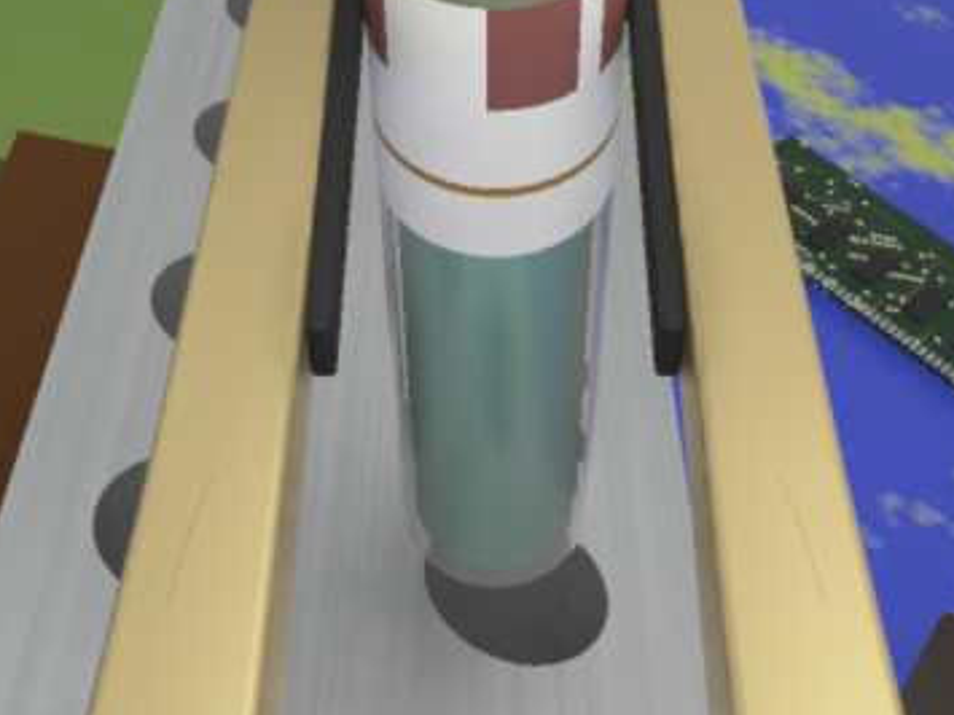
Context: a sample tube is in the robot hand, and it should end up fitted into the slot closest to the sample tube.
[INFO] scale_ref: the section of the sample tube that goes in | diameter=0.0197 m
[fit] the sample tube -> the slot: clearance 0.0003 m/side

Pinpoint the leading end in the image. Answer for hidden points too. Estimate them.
(495, 500)
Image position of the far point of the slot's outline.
(538, 517)
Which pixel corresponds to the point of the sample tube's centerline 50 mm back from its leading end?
(495, 199)
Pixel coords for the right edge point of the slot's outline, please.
(606, 620)
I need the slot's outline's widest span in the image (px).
193 px
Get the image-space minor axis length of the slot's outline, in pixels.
146 px
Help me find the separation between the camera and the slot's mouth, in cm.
19.8 cm
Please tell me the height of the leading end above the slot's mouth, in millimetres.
10.4 mm
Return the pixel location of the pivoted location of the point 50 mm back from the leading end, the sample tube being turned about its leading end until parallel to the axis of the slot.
(629, 108)
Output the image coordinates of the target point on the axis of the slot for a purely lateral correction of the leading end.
(541, 513)
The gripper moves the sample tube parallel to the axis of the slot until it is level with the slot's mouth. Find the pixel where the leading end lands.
(471, 570)
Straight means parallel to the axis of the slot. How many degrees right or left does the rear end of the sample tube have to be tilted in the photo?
9° right.
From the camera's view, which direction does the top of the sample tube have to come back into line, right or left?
Right
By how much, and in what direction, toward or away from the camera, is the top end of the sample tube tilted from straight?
19° toward the camera
